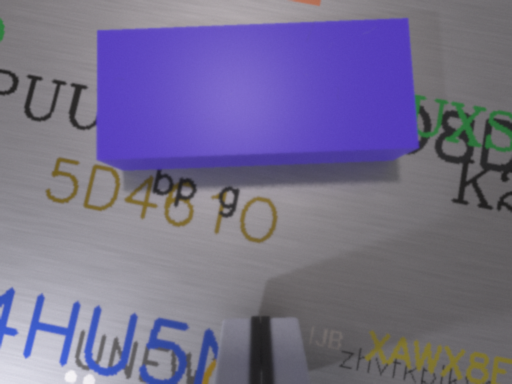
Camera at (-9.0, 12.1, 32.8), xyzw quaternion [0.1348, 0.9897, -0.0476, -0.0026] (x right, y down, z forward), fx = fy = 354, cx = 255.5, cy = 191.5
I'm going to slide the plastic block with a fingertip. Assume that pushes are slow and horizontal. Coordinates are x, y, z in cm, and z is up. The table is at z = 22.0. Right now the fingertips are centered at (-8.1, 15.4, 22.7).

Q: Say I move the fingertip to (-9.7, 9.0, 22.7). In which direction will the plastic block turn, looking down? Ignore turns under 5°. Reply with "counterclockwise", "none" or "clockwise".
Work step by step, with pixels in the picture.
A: The push goes from (261, 352) to (254, 116).
In the picture, it goes mostly up.
The center of mass is at (255, 99).
The push's line passes through the center of mass.
Pushing up, through the center of mass, slides it with almost no turn.
Answer: none
